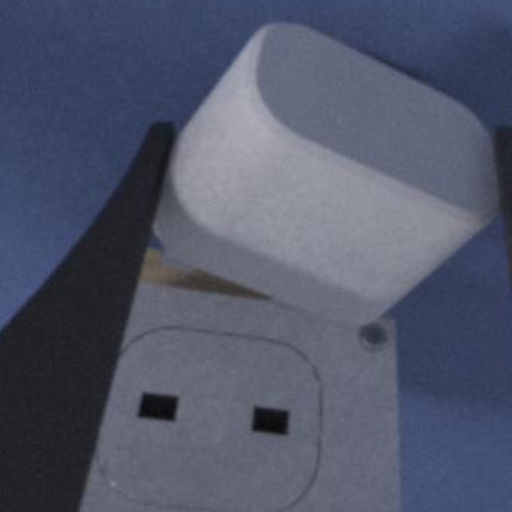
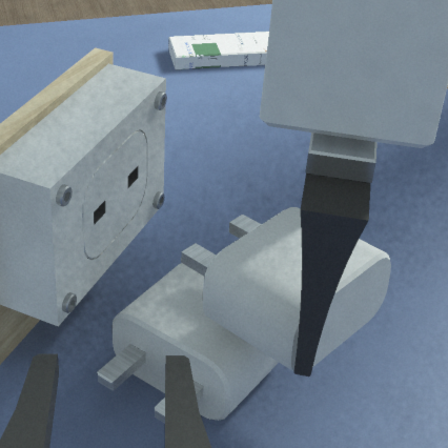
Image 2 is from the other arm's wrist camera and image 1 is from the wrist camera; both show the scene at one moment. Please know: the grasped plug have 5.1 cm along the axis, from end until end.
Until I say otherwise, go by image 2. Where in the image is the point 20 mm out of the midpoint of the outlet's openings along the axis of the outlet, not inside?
(173, 211)
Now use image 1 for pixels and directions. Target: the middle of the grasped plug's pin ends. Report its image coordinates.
(230, 280)
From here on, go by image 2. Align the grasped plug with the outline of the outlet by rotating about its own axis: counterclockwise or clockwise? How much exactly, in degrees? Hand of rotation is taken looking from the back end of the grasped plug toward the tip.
counterclockwise, 1.2°
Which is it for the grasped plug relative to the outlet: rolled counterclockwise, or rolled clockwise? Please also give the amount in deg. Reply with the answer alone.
clockwise, 1.2°
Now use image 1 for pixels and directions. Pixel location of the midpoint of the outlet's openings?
(215, 413)
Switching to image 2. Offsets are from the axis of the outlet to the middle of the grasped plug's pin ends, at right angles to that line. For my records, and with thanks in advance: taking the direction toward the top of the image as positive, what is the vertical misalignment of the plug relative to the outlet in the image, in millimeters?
-4.0 mm
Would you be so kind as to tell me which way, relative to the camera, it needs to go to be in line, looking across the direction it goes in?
Toward the camera
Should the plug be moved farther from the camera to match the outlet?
No
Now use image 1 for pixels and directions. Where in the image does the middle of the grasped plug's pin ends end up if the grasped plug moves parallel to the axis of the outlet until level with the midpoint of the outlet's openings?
(205, 372)
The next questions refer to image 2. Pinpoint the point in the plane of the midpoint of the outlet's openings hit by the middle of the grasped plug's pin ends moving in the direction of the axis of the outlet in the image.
(121, 208)
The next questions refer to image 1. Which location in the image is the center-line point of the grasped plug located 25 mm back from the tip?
(299, 206)
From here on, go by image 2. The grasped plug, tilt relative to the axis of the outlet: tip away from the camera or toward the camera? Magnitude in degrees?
away, 15.1°
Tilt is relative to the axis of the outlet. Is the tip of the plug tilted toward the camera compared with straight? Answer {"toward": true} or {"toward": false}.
{"toward": false}
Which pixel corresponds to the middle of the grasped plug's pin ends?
(211, 237)
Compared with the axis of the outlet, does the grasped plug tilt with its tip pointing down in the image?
no
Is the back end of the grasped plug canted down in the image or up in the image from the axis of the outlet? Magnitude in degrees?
down, 10.1°
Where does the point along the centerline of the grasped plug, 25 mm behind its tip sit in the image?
(273, 272)
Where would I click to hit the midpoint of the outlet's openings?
(116, 194)
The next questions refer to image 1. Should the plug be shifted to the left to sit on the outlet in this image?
No
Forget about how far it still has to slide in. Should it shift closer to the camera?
Yes
